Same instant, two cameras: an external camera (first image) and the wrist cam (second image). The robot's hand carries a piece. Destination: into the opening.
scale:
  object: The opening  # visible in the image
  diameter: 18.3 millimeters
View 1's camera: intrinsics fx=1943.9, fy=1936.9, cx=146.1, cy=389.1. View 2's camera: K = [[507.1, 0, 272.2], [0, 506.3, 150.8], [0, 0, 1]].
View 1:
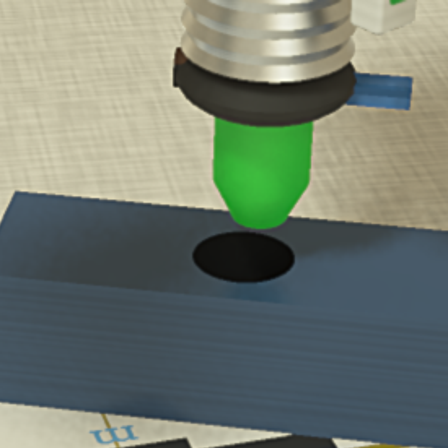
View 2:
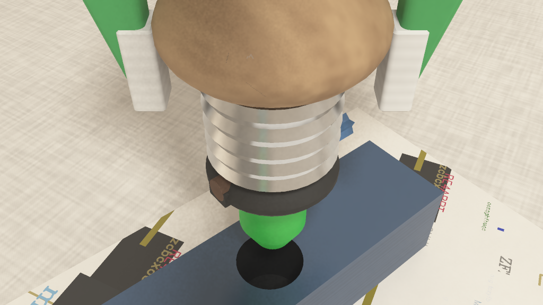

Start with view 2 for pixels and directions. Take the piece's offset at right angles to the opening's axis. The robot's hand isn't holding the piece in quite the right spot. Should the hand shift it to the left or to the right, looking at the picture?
It should shift it to the left.
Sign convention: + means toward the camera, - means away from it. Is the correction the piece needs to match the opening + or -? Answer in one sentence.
The correction is +.
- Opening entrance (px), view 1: x=243, y=256
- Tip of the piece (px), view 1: x=259, y=215
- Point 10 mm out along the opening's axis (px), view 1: x=245, y=207
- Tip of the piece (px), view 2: x=272, y=234
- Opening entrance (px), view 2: x=269, y=259
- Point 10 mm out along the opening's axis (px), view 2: x=269, y=237
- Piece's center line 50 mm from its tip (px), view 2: x=272, y=77
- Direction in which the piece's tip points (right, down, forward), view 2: [0.00, 0.73, 0.68]
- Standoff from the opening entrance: 7.8 mm
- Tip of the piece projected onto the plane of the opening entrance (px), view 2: x=272, y=251
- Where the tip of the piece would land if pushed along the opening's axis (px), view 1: x=257, y=253
